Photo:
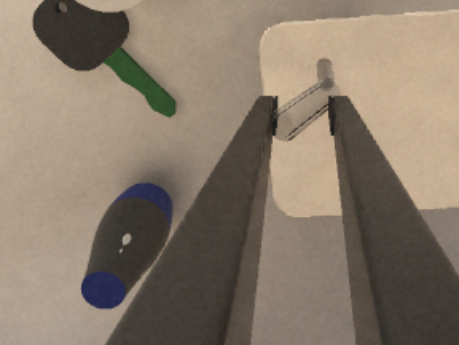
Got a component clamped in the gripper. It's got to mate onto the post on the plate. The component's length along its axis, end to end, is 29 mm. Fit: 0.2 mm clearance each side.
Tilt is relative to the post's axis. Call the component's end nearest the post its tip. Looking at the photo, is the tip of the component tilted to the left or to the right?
To the right.
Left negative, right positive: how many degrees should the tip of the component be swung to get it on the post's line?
-25°
